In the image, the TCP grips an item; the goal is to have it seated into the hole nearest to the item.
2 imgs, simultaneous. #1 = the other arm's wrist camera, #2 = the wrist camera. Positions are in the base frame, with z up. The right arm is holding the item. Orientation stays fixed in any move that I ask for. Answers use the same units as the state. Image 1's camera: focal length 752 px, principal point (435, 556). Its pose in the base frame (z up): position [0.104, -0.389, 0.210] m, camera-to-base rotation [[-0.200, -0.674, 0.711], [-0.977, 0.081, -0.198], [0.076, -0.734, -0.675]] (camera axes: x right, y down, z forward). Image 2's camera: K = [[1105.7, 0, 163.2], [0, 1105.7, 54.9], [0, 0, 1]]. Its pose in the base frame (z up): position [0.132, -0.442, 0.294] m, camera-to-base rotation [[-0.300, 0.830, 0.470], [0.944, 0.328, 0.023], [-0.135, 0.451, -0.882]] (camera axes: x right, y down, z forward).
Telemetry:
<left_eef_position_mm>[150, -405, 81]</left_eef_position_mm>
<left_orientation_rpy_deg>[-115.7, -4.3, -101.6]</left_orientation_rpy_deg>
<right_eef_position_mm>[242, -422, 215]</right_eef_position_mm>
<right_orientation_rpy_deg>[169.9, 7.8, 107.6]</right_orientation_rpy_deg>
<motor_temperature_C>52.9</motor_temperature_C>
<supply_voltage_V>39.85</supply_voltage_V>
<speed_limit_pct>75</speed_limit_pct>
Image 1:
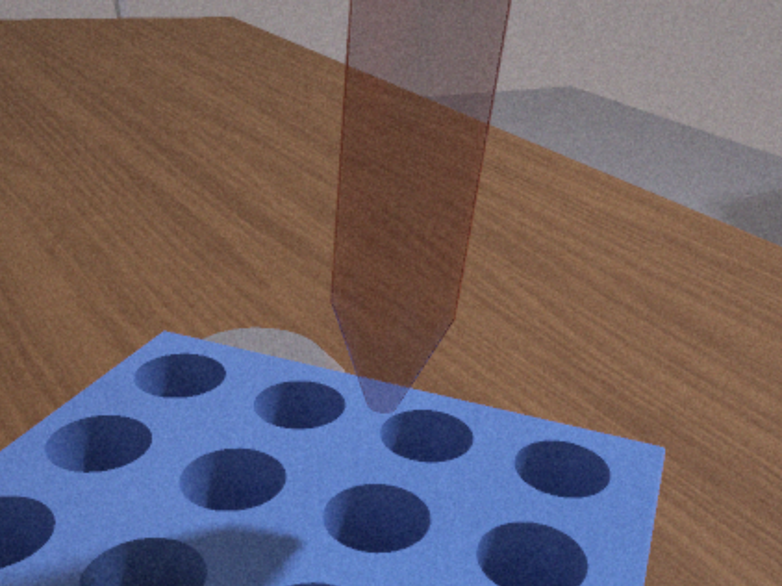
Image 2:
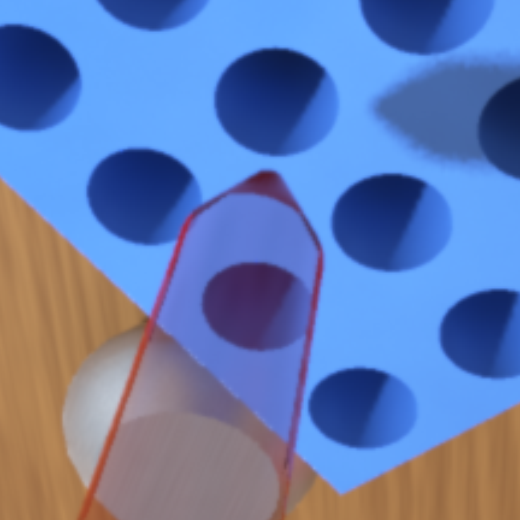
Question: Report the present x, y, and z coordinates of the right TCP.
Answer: [242, -422, 215]

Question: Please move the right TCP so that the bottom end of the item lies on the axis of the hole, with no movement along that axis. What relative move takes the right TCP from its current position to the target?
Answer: [0, 0, 0]

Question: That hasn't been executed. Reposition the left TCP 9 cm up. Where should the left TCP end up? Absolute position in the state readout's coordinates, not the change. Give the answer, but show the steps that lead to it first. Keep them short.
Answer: Now at [150, -405, 81]
Move by [0, 0, 90]
x: 150 + 0 = 150
y: -405 + 0 = -405
z: 81 + 90 = 171
Answer: [150, -405, 171]
